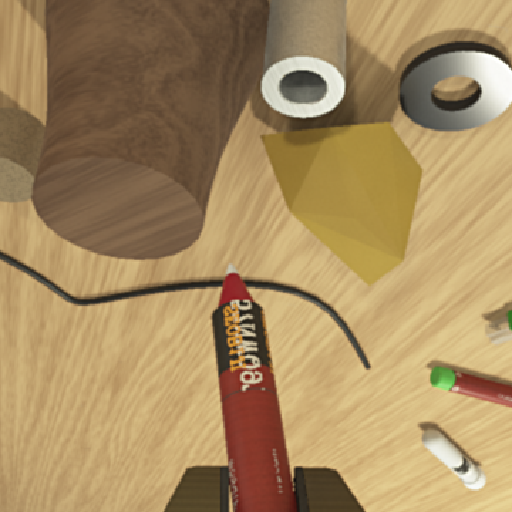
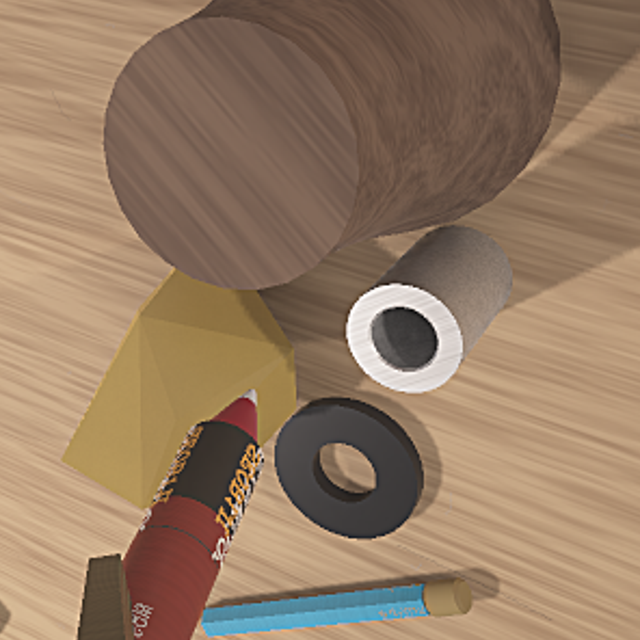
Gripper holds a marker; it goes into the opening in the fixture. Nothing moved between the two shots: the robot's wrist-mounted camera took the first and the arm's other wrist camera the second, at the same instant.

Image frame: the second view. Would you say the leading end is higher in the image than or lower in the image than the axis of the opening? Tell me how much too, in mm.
Higher, 14 mm
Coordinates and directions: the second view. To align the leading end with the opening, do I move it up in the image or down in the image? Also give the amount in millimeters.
Down, 14 mm
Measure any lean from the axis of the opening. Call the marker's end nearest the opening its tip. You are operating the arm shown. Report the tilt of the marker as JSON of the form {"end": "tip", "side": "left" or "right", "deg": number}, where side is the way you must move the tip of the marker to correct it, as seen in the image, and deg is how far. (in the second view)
{"end": "tip", "side": "right", "deg": 9.1}
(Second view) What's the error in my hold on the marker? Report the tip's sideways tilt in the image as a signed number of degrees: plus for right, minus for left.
-9.1°
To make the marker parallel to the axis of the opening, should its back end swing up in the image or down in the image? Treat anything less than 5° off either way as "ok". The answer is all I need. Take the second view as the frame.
Up
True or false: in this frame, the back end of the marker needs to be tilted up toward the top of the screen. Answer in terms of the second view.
True
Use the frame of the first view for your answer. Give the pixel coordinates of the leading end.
(230, 265)
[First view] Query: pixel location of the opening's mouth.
(302, 88)
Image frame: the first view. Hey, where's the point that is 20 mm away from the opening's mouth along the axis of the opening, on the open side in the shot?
(299, 140)
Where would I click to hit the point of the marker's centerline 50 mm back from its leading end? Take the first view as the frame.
(256, 448)
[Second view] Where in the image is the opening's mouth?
(403, 339)
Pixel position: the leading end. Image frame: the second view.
(251, 392)
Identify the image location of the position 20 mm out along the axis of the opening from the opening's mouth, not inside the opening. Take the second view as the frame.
(369, 378)
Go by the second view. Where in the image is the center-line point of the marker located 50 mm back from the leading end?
(147, 616)
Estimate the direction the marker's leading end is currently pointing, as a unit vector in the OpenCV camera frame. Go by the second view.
[0.40, -0.54, 0.74]
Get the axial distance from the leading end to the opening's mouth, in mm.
60 mm
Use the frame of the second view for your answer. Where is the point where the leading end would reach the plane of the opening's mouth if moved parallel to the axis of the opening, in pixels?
(376, 270)
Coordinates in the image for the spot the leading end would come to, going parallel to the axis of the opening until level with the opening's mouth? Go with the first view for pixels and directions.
(251, 95)
